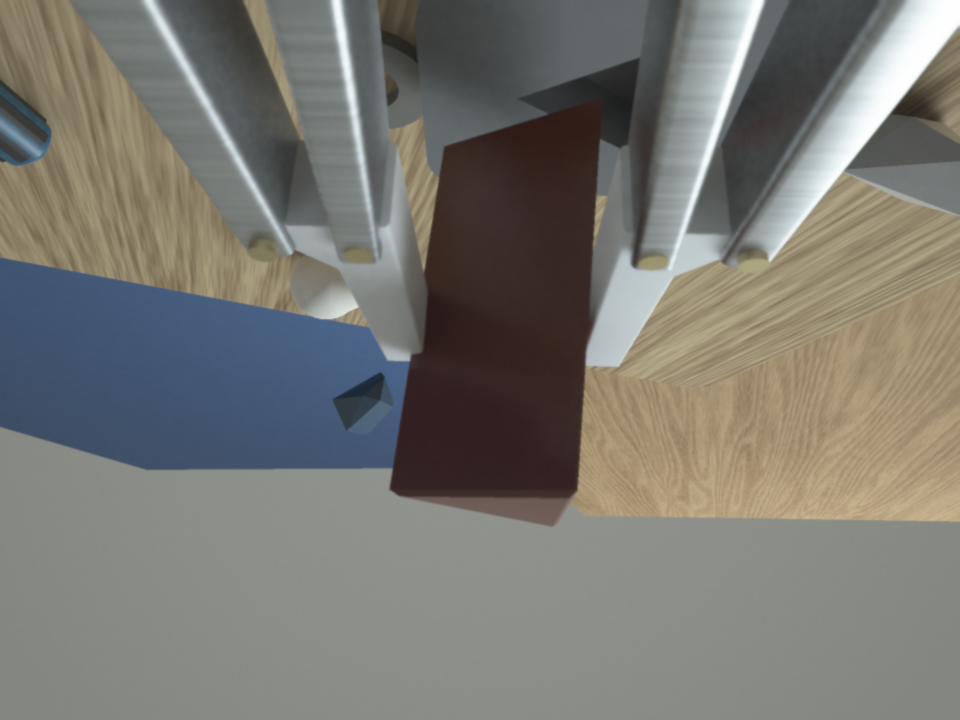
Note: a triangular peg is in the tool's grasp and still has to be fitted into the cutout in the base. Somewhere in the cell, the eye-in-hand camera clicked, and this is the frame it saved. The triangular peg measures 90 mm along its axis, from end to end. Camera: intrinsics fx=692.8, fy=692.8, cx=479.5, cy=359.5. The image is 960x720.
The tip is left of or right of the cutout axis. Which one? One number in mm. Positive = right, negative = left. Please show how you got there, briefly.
Tip at (541, 150), cutout at (617, 104)
Gap along the axis ≈ 13.0 mm
Pushed straight in, it lands at (543, 108)
Its miss has a component of 74.5 px left
Scale that way ≈ 3.95 px/mm
Offset = 74.5 / 3.95 = 18.9 mm
So: -18.9
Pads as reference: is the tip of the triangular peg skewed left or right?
Right
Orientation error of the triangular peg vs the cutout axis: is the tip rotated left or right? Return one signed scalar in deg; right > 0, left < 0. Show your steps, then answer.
Tip at (541, 150)
50 mm back along its center line: (523, 331)
If it were straight, that would be at (534, 332)
The difference has a component of 11.3 px left
At about 4.42 px/mm, that's 11.3 / 4.42 = 2.6 mm
Its rear end leans asin(2.6 / 50) = 3° that way, so its tip points right
So: +3
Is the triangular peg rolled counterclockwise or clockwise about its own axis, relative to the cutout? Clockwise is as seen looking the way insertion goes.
Counterclockwise
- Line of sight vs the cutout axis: 49 deg
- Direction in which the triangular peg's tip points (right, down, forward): [0.11, -0.93, 0.35]
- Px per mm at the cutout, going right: 4.0
